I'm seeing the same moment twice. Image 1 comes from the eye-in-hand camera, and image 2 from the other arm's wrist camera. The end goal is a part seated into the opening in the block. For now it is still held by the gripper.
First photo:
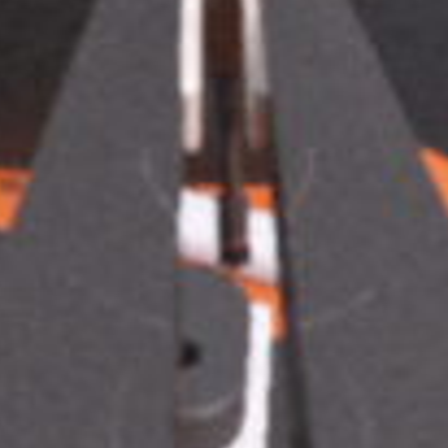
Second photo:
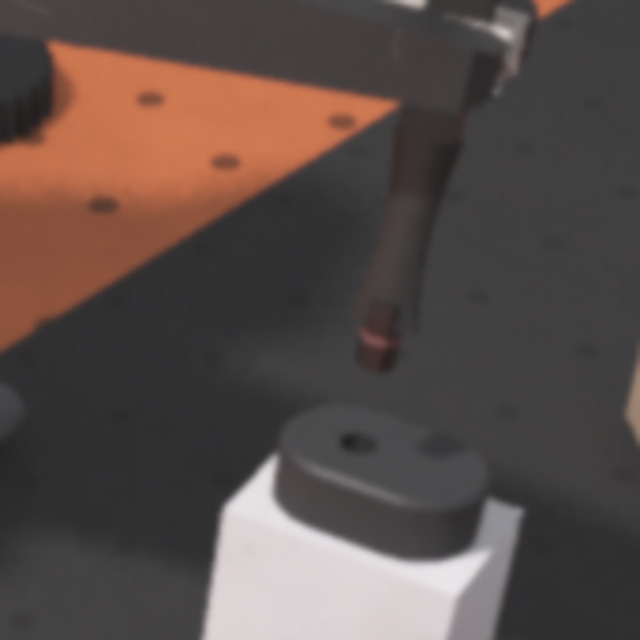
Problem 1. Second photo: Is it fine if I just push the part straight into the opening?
No. Swing the part's back end 5 degrees towards the camera, pivoting on its leading end. Twist it 5 degrees clockwise, as seen from its back end. Move the part 5.9 mm away from the camera. Then push it straight in.
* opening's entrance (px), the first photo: [182, 354]
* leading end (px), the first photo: [234, 257]
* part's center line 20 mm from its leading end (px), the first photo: [227, 117]
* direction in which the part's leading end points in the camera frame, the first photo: [0.06, 0.90, 0.44]
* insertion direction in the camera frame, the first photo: [-0.03, 0.89, 0.45]
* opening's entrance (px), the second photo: [358, 443]
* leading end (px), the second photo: [373, 364]
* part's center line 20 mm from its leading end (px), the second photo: [413, 199]
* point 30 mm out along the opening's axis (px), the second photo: [404, 219]
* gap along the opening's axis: 14.4 mm
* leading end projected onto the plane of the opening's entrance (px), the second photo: [352, 468]
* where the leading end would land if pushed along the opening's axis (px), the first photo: [228, 348]
